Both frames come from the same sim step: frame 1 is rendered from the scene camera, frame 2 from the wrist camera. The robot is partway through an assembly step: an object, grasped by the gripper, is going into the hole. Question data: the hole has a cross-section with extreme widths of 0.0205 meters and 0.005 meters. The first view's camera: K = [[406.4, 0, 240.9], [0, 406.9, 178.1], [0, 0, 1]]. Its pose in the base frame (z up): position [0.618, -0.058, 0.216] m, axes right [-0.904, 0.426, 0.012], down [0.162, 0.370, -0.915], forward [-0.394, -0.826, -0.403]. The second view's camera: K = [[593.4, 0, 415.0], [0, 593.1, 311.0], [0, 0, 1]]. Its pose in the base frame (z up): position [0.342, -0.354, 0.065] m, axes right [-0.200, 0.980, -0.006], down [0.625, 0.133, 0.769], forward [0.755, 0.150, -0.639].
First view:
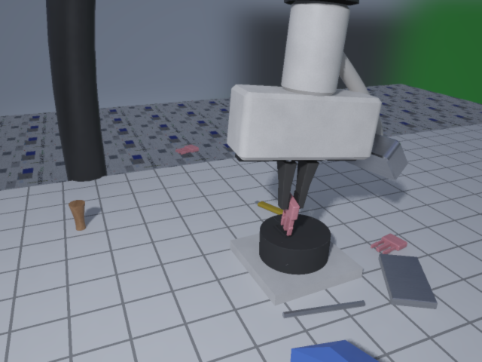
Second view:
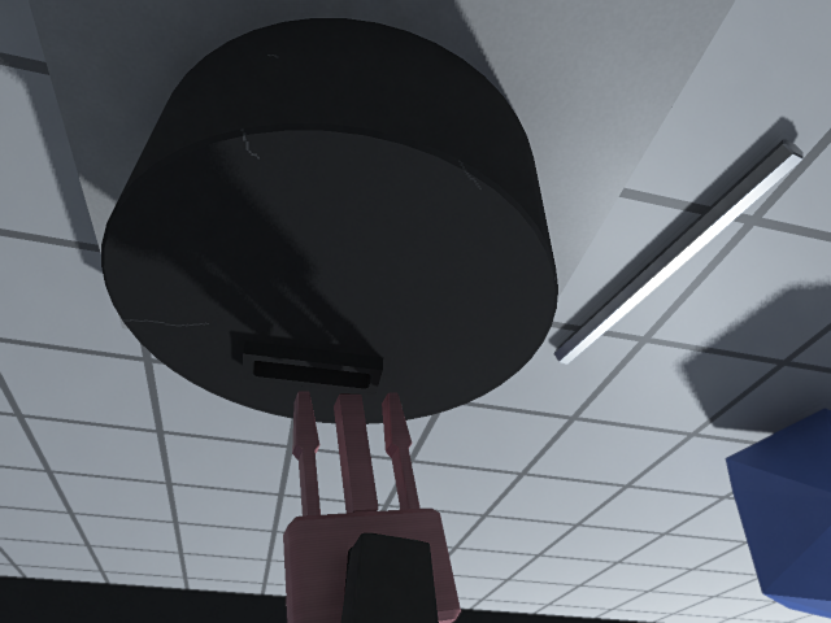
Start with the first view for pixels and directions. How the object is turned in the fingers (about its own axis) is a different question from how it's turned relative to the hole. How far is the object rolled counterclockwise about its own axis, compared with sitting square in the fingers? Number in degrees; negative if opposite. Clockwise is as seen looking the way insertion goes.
1

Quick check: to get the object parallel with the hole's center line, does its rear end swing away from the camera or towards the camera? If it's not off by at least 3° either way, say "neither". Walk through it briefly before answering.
Leading end at (285, 229)
30 mm back along its center line: (290, 205)
If it were straight, that would be at (287, 201)
The difference has a component of 2.4 px towards the camera
At about 0.48 px/mm, that's 2.4 / 0.48 = 5.0 mm
Its rear end leans asin(5.0 / 30) = 10° that way, so its leading end points away from the camera
So: Away

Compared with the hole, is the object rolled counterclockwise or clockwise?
Clockwise

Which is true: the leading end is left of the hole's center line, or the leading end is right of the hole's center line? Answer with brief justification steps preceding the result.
Leading end at (285, 229), hole at (282, 229)
Gap along the axis ≈ 3.7 mm
Pushed straight in, it lands at (285, 232)
Its miss has a component of 3.4 px right
Scale that way ≈ 1.02 px/mm
Offset = 3.4 / 1.02 = 3.3 mm
So: Right

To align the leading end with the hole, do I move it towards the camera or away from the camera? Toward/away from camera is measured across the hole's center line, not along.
Away

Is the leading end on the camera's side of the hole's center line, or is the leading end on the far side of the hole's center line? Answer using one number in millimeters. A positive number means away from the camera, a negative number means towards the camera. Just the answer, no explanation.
-5.5
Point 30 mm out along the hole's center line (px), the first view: (284, 202)
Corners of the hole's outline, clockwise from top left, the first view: (275, 225), (279, 224), (290, 233), (285, 235)
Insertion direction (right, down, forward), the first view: [-0.01, 0.91, 0.40]
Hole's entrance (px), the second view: (312, 375)
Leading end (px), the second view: (347, 398)
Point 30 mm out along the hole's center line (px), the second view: (287, 551)
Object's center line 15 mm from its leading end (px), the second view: (358, 480)
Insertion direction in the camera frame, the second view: [0.01, -0.77, 0.64]
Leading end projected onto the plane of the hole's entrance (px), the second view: (348, 379)

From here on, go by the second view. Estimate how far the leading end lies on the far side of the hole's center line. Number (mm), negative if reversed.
0.4

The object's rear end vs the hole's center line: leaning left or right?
Right

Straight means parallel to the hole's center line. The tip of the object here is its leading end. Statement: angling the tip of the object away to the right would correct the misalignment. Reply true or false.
true

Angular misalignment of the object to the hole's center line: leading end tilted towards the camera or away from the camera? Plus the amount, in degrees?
0°
